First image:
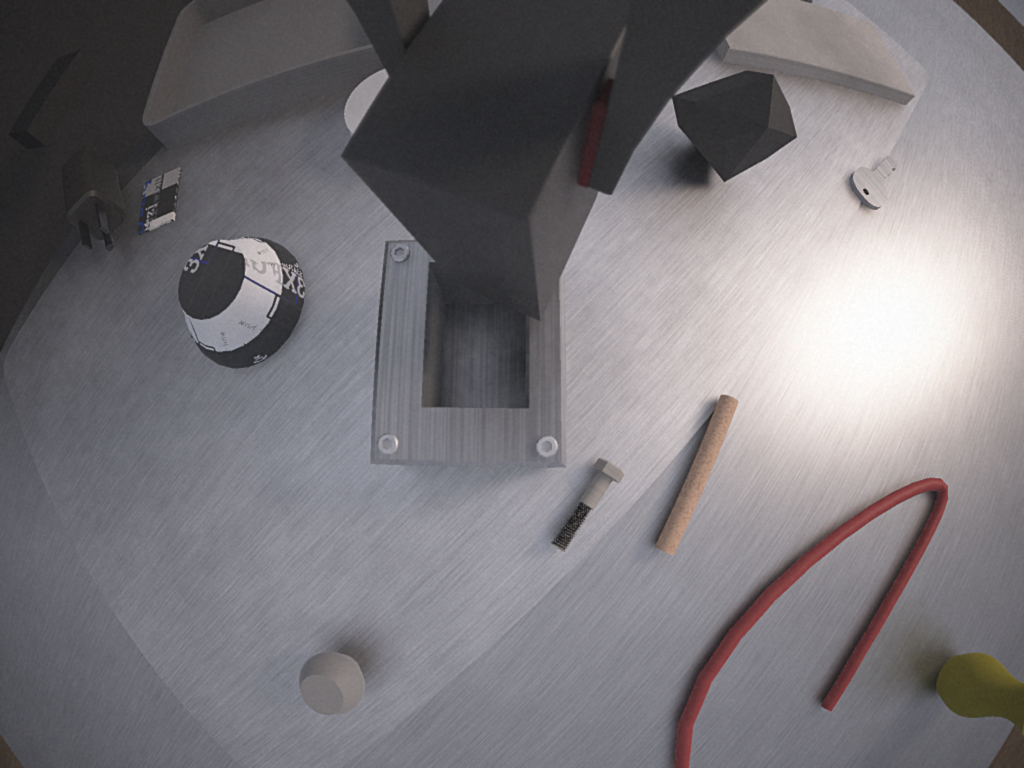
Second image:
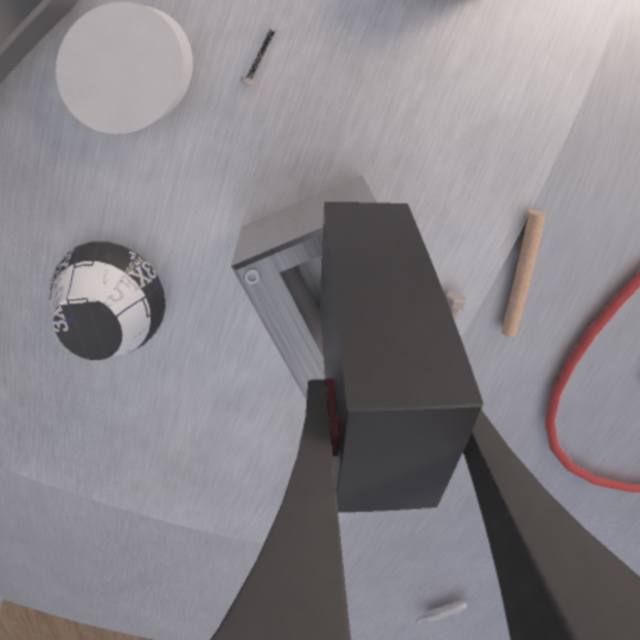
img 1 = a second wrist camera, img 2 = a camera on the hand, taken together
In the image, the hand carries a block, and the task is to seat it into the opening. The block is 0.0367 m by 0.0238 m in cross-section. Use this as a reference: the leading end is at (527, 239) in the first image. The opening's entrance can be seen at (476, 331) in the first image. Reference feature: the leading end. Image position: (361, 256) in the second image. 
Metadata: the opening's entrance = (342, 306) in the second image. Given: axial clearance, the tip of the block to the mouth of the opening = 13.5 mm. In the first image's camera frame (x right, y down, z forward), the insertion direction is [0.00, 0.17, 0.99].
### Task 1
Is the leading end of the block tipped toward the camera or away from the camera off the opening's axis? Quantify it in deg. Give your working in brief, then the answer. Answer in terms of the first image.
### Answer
If it were straight, the block would be seen about 27° from end-on
It's seen about 18° from end-on
Its tail end leans 27 - 18 = 9° toward the camera, so its leading end points away from the camera
So: 9° away
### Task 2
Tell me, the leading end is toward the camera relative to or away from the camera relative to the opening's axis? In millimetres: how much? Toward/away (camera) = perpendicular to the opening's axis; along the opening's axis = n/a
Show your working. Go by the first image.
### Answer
The first image: leading end at (527, 239), opening at (476, 331)
The second image: leading end at (361, 256), opening at (342, 306)
Let g be the gap along the axis, d the offset away from the first image's camera, and s the offset to the right in the first image
s ≈ 14.8 mm
In the first image it looks 20.1 mm out along the axis: 0.28 g + 0.94 d - 0.19 s = 20.1
In the second image it looks -13.9 mm out along the axis: 0.49 g - 0.83 d - 0.25 s = -13.9
Solving: g = 13.6 mm, d = 20.3 mm
So: 20.3 mm away
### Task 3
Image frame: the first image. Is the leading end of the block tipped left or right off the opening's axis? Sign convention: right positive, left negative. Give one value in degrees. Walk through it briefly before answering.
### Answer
Leading end at (527, 239)
50 mm back along its center line: (513, 146)
If it were straight, that would be at (535, 108)
The difference has a component of 25.1 px left
At about 6.14 px/mm, that's 25.1 / 6.14 = 4.1 mm
Its tail end leans asin(4.1 / 50) = 5° that way, so its leading end points right
So: 5
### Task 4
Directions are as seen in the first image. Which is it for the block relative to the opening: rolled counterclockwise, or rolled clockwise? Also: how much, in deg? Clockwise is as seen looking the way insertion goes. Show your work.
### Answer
Across its leading end, its midline runs from (485, 222) to (569, 257)
Matched to the opening, that would run from (481, 240) to (573, 238)
So it's rolled about 24° clockwise
So: 24° clockwise
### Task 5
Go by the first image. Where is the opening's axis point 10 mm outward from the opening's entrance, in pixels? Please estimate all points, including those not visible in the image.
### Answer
(473, 320)
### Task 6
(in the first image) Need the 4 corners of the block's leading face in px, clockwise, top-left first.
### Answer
(514, 164), (596, 197), (540, 321), (455, 284)
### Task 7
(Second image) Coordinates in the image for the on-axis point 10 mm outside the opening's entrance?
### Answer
(345, 321)
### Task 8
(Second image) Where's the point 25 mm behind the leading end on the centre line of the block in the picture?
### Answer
(372, 309)
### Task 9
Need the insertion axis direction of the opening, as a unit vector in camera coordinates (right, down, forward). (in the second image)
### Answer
[0.00, -0.48, 0.88]
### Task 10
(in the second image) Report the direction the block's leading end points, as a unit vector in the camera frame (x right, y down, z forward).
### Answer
[0.00, -0.63, 0.78]
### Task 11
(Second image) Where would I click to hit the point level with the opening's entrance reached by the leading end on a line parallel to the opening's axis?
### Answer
(356, 239)
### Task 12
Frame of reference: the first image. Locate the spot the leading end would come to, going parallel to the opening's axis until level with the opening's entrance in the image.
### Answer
(525, 260)
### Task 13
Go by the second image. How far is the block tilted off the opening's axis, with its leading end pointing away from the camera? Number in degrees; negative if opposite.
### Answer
-10
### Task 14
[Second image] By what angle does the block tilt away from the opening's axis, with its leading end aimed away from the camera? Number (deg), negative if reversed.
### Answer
-10
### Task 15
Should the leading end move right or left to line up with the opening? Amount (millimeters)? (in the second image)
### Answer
9.7 mm left
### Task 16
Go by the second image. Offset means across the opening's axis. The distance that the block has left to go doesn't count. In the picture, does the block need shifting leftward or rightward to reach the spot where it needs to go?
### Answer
It needs shifting leftward.
